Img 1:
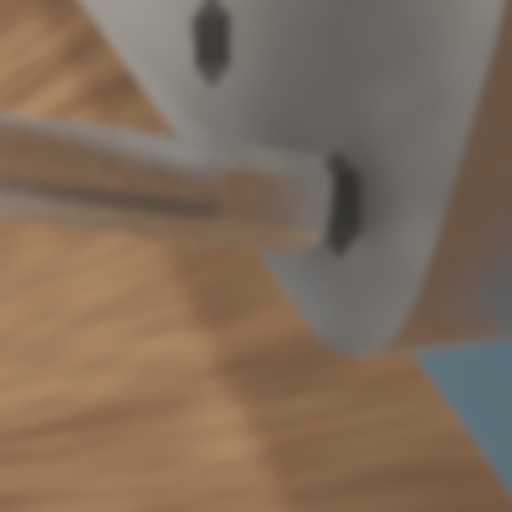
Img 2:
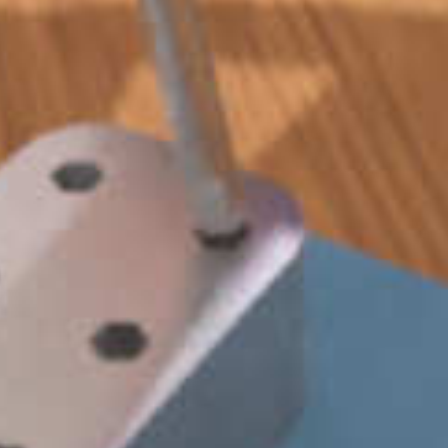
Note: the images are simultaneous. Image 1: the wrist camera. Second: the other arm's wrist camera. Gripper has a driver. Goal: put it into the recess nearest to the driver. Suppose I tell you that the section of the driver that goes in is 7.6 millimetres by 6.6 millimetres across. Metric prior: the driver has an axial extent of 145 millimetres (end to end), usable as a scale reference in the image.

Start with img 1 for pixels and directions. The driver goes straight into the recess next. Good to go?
No. Tilt the driver's tail end 9° toward the bottom of the picture, pivoting on its leading end. Then slide it straight in.
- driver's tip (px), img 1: [314, 205]
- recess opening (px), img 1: [338, 203]
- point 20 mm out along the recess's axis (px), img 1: [103, 220]
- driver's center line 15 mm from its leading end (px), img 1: [140, 183]
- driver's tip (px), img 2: [222, 220]
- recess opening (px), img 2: [222, 232]
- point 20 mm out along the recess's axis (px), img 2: [218, 114]
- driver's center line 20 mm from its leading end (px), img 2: [193, 104]
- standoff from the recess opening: 2 mm
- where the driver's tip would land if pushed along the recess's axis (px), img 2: [222, 232]
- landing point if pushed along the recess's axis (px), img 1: [338, 203]
